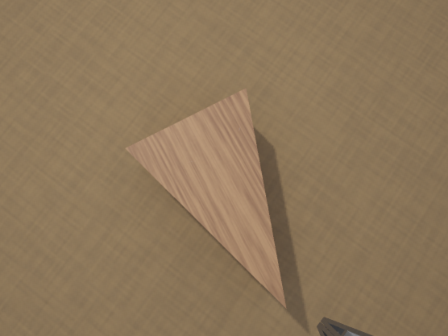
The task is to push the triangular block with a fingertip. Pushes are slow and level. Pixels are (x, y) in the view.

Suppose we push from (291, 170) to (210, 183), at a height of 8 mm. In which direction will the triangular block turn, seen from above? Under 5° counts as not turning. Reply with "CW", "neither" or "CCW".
neither
